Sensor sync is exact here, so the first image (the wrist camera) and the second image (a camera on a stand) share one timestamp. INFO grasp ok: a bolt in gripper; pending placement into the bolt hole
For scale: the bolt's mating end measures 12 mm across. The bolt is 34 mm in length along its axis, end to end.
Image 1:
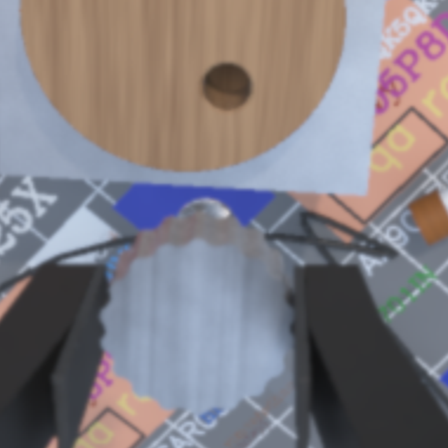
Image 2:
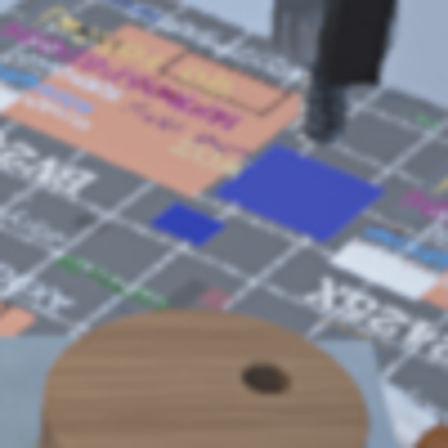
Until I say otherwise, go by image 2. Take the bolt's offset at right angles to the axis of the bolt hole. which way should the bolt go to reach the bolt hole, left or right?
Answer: left

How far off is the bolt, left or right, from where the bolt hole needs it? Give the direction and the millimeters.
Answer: 3.6 mm right

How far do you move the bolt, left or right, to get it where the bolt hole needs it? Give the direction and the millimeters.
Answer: 3.6 mm left

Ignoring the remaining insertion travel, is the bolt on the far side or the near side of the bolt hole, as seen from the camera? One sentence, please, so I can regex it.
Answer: It is on the far side.

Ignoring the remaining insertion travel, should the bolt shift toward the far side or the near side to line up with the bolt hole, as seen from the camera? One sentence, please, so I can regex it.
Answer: It should shift toward the near side.
